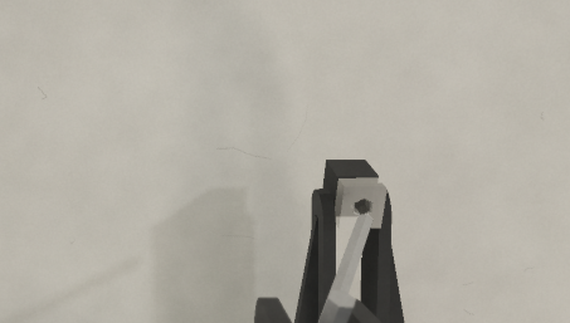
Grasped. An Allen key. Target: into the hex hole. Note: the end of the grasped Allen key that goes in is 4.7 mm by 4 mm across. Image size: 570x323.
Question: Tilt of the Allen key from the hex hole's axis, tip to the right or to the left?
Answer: Right
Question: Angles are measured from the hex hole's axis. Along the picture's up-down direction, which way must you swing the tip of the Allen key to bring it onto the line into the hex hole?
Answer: Downward
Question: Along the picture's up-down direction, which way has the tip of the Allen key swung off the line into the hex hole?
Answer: Upward
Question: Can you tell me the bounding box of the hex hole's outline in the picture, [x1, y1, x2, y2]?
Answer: [354, 200, 371, 215]
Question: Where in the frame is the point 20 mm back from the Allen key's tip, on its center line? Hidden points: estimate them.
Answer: x=352, y=255
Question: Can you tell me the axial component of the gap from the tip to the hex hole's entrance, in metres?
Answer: 0.009 m
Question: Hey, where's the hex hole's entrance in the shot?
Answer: x=362, y=207
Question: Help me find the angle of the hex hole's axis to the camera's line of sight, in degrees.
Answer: 29°
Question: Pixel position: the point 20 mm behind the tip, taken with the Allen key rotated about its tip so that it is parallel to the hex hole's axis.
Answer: x=387, y=254
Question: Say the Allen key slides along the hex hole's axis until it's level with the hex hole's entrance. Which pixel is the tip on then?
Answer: x=355, y=207
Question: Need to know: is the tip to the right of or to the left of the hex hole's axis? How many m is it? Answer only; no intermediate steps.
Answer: Left, 0.002 m
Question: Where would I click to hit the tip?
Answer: x=364, y=220
